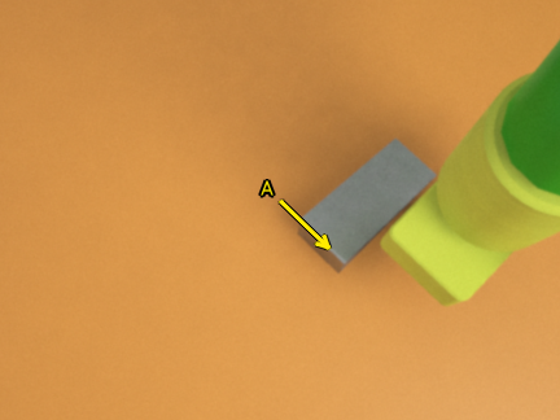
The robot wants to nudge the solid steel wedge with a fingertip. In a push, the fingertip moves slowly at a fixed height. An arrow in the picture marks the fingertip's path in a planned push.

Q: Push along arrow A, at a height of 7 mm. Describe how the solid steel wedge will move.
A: It slides, and turns counterclockwise by about 25° (seen from above).
